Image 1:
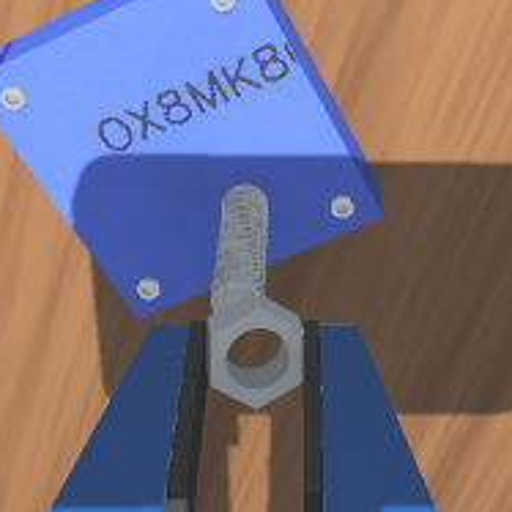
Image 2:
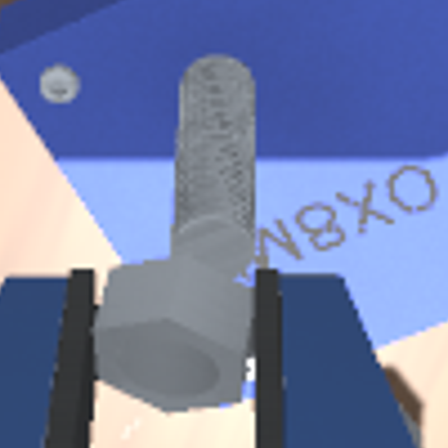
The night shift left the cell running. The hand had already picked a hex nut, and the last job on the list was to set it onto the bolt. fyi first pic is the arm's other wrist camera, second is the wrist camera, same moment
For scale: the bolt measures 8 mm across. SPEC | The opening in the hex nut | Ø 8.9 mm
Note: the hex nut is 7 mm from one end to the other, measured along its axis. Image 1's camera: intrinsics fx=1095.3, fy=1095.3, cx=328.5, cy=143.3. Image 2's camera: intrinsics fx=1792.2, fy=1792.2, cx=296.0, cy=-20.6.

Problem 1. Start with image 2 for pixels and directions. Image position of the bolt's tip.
(212, 252)
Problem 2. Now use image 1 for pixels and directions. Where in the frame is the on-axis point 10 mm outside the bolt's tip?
(233, 348)
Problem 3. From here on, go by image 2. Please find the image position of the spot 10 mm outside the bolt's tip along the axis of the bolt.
(210, 323)
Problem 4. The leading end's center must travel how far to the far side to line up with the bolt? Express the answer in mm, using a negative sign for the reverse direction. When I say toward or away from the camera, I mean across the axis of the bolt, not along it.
0.3
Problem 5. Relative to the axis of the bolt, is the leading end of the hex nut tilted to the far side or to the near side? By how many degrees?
Near side, 16.8°
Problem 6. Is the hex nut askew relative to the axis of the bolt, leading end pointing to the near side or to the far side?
Near side
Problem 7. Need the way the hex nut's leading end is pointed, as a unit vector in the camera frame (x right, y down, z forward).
[0.15, -0.70, 0.70]
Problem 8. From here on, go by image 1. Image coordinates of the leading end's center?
(251, 339)
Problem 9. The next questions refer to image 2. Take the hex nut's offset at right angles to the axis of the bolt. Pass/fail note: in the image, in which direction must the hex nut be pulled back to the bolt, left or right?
Right
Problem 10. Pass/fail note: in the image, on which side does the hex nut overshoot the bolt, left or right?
Left
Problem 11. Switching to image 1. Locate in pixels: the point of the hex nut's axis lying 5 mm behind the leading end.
(256, 353)
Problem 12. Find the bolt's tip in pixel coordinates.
(237, 305)
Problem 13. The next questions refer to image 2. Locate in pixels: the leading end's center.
(183, 301)
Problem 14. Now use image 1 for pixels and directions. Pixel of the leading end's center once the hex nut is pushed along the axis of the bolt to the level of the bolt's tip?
(253, 307)
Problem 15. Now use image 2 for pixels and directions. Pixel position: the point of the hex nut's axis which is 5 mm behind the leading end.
(172, 349)
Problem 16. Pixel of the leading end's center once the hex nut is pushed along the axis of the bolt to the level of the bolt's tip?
(186, 248)
